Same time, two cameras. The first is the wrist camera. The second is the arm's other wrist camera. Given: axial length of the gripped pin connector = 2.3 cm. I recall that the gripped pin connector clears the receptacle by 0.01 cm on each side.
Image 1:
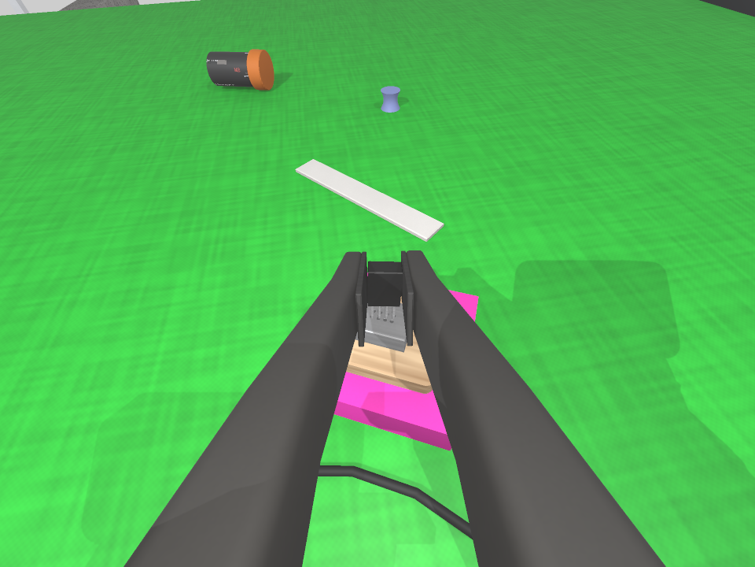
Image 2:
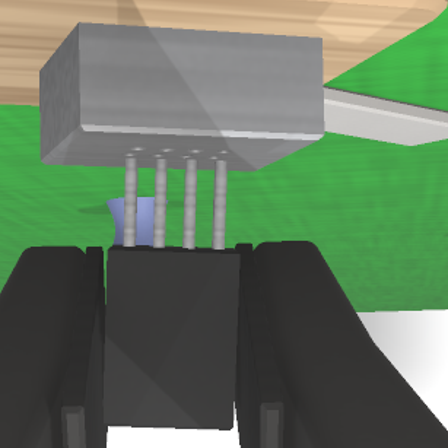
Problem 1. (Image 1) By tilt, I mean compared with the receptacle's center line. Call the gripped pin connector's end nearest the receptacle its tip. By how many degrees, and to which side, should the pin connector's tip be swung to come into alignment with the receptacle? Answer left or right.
3 degrees, right
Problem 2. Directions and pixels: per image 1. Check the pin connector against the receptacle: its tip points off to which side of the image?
Left
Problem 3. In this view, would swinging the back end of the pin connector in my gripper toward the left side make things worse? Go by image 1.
No
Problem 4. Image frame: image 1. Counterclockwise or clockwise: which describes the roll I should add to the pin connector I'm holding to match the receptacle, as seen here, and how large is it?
Clockwise, 17°.
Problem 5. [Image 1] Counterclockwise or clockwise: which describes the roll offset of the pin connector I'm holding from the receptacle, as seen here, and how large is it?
Counterclockwise, 17°.
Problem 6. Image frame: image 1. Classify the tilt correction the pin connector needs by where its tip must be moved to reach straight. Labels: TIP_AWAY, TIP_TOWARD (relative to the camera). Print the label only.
TIP_AWAY
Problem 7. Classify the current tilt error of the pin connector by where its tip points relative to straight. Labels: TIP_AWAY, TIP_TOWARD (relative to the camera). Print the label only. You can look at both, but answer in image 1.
TIP_TOWARD
